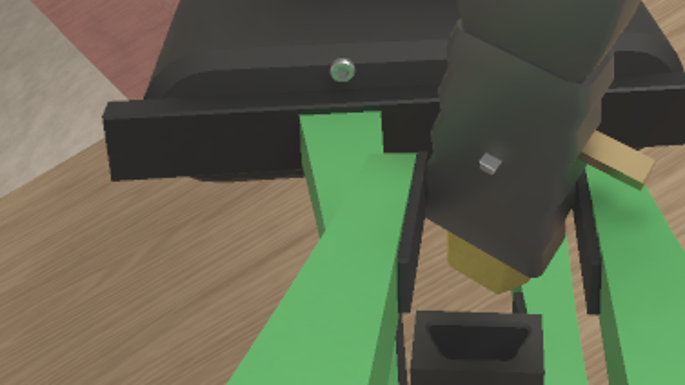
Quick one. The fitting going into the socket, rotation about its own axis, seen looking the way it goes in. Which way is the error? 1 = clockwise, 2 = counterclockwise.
1
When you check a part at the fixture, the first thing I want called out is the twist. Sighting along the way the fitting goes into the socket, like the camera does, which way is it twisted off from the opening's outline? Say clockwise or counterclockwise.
clockwise
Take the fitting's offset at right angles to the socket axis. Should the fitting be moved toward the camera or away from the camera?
toward the camera
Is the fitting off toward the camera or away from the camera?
away from the camera
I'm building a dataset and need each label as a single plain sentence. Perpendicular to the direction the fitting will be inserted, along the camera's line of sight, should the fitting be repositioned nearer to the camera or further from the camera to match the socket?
It should be repositioned nearer to the camera.
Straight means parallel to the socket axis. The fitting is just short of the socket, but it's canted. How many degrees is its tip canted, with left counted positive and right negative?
+7°
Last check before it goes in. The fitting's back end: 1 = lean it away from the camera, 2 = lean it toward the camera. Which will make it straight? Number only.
1
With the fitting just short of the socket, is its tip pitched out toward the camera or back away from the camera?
Back away from the camera
